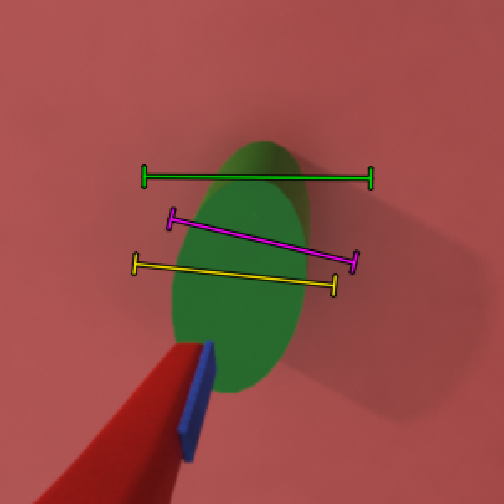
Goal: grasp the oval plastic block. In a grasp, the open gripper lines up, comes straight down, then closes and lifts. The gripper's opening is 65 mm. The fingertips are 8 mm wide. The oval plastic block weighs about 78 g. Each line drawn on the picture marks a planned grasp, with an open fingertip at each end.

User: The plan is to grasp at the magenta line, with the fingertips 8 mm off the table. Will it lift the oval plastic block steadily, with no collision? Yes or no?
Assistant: Yes
